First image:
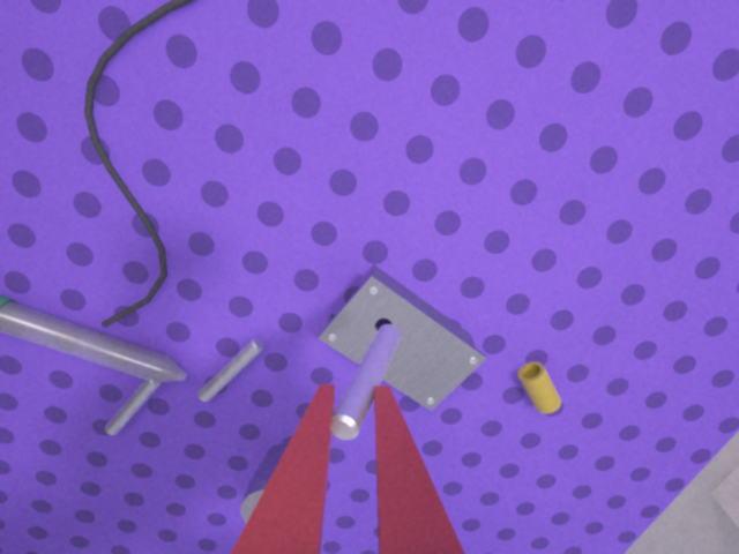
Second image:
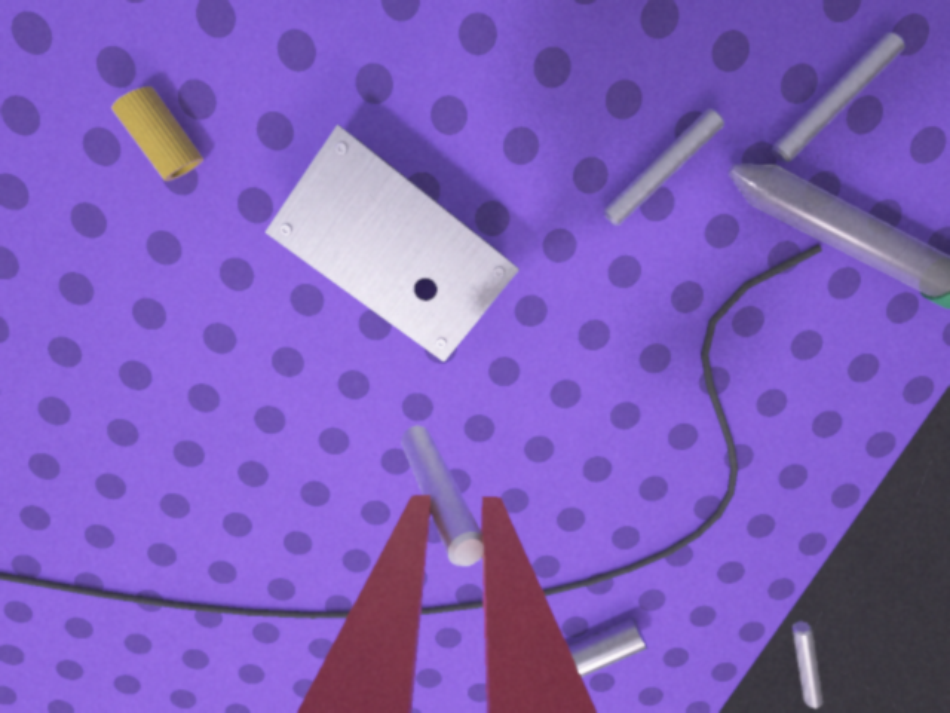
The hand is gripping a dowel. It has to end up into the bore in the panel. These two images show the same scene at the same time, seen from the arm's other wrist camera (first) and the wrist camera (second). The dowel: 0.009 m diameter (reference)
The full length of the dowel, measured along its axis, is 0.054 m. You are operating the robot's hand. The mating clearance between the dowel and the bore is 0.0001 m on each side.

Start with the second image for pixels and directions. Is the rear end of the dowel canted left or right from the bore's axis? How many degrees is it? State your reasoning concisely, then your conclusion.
Tip at (415,437)
50 mm back along its center line: (463,540)
If it were straight, that would be at (396,545)
The difference has a component of 65.1 px right
At about 4.47 px/mm, that's 65.1 / 4.47 = 14.6 mm
Its rear end leans asin(14.6 / 50) = 17° that way, so its tip points left
So: Right, 17°
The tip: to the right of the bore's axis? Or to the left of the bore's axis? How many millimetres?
Right, 7.2 mm
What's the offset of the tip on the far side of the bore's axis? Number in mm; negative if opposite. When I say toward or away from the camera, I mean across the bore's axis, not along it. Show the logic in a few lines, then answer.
The second image: tip at (415,437), bore at (425,289)
The first image: tip at (390,333), bore at (383,325)
Let g be the gap along the axis, d the offset away from the second image's camera, and s the offset to the right in the second image
s ≈ 7.2 mm
In the second image it looks 43.5 mm out along the axis: 0.25 g + 0.97 d - 0.06 s = 43.5
In the first image it looks 3.0 mm out along the axis: 0.52 g - 0.82 d - 0.26 s = 3.0
Solving: g = 57.4 mm, d = 30.5 mm
So: 30.5
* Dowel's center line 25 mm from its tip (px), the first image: (371,370)
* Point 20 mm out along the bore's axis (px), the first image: (385,347)
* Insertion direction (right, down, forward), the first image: [-0.02, -0.41, 0.91]
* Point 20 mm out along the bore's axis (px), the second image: (421,303)
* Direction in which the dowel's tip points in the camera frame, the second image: [-0.32, -0.32, 0.89]
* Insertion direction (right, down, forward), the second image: [-0.02, -0.33, 0.94]
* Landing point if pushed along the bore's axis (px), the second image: (427,367)
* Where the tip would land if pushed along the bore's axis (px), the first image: (384,271)
